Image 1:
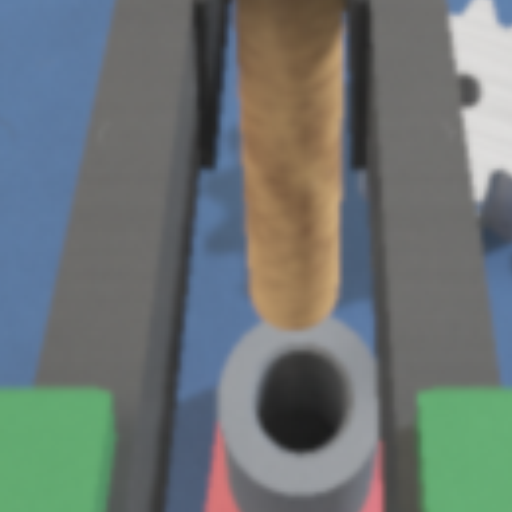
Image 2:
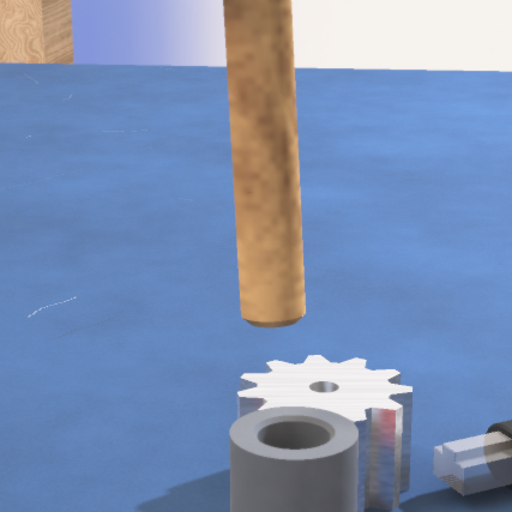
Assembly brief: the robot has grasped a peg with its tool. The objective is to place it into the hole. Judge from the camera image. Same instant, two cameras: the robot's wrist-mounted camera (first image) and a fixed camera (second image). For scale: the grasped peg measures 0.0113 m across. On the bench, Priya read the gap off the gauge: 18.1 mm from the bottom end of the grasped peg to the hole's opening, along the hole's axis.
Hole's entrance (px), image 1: (301, 398)
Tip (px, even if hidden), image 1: (294, 292)
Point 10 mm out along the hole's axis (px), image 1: (301, 374)
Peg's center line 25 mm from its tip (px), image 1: (292, 187)
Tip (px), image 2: (273, 321)
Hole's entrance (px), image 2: (293, 431)
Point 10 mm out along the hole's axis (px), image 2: (294, 378)
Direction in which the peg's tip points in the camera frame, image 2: [0.06, 0.97, 0.25]
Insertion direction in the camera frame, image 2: [0.02, 0.94, 0.35]
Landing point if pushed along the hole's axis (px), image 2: (273, 416)
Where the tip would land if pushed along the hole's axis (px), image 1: (294, 341)
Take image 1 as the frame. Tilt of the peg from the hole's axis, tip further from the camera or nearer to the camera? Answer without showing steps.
Nearer
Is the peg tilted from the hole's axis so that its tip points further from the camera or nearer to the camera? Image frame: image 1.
Nearer
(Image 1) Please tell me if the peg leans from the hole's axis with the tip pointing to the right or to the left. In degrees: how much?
1° right
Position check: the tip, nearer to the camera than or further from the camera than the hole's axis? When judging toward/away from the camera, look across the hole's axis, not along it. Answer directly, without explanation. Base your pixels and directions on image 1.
Further
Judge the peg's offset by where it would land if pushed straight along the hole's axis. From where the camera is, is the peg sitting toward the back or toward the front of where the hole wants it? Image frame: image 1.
back
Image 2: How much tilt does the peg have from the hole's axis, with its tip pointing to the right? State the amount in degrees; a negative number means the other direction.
3
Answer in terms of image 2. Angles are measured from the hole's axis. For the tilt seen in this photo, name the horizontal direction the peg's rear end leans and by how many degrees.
Left, 3°
